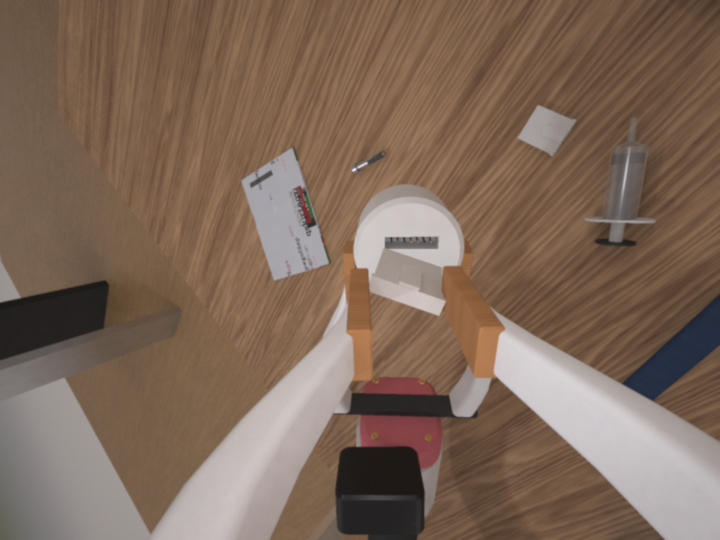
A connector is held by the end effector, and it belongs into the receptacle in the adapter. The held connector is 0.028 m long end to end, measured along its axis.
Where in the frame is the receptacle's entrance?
[411, 242]

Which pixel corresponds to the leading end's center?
[410, 263]

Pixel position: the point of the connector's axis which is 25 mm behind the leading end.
[406, 291]

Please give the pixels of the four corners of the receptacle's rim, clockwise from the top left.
[384, 236], [438, 236], [438, 248], [384, 249]

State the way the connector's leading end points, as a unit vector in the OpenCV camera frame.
[0.19, -0.41, 0.89]

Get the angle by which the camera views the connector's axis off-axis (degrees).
23 degrees

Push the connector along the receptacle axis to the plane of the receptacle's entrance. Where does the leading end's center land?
[406, 245]

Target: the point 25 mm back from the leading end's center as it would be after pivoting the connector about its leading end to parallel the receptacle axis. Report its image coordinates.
[415, 291]

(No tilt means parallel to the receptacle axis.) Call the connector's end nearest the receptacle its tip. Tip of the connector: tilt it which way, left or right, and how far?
7° to the left

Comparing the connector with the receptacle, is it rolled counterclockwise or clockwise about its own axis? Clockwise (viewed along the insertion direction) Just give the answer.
Clockwise

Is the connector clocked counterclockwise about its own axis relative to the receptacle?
No

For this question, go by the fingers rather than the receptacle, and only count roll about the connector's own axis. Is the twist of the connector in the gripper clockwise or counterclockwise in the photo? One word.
clockwise

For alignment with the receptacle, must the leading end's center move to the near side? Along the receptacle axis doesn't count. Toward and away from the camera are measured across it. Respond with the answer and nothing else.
Yes

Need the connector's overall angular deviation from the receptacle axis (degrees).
7 degrees
